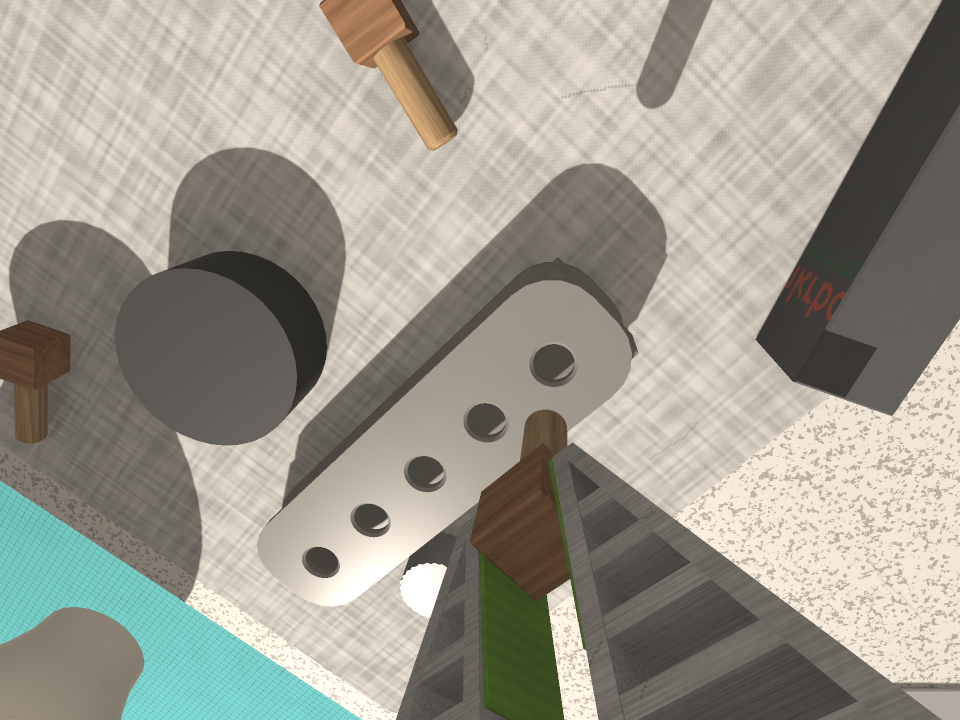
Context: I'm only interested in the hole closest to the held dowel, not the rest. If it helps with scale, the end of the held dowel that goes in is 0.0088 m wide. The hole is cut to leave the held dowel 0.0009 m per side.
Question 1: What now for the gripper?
Move the held dowel 1.2 mm to the right and 1.2 mm nearer to the camera. Then push it straight in.
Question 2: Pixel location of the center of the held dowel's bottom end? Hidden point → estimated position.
[545, 426]
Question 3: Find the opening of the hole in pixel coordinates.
[553, 364]
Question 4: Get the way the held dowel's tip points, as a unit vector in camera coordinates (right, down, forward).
[0.13, -0.38, 0.92]
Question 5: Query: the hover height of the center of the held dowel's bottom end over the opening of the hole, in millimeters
31.1 mm
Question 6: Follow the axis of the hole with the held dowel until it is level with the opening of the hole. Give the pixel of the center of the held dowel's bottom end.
[548, 368]
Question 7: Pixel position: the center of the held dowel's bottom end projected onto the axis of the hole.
[551, 421]
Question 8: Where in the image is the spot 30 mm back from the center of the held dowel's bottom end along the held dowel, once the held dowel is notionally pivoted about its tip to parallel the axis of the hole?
[541, 514]
